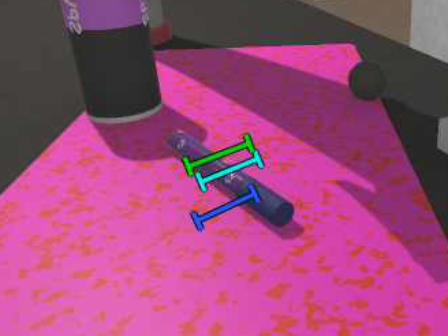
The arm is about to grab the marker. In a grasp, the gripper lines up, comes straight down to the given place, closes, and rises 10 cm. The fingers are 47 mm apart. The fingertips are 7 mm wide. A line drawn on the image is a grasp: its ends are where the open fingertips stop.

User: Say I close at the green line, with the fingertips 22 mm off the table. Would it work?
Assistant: No.
